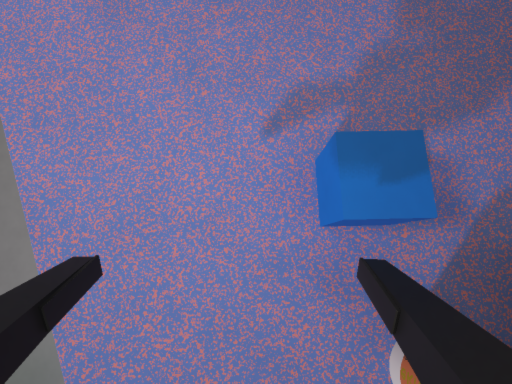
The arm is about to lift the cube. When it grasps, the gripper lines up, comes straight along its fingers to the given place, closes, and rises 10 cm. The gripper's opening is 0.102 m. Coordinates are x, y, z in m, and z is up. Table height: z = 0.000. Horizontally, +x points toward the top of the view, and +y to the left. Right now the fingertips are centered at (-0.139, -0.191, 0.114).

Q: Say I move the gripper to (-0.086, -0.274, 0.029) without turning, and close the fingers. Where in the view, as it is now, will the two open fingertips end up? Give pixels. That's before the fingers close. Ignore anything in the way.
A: (283, 184) and (415, 185)

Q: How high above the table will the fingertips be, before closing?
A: 0.029 m

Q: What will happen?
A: It's held firmly, and lifts cleanly.

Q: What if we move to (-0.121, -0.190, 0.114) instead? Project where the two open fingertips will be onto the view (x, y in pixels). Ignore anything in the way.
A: (104, 217) and (351, 220)

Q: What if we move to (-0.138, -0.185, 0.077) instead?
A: (132, 256) and (319, 258)

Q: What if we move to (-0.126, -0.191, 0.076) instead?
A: (145, 234) and (328, 236)
